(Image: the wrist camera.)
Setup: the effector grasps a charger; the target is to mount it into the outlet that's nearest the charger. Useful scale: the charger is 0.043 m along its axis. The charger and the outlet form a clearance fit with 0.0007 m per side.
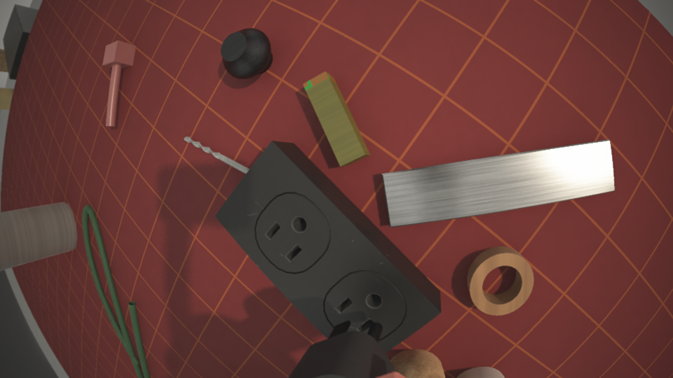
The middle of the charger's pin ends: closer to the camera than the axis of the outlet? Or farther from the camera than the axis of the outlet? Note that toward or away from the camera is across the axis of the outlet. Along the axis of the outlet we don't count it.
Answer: Farther

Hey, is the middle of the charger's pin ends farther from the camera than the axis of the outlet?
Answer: Yes

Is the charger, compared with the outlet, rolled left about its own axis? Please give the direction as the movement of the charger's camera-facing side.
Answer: No

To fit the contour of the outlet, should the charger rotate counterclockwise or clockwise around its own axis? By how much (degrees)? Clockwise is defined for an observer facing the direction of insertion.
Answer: 14° counterclockwise

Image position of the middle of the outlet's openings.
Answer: [363, 309]

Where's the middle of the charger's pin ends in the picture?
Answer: [363, 332]

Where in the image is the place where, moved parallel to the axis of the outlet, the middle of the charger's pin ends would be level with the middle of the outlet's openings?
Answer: [369, 318]
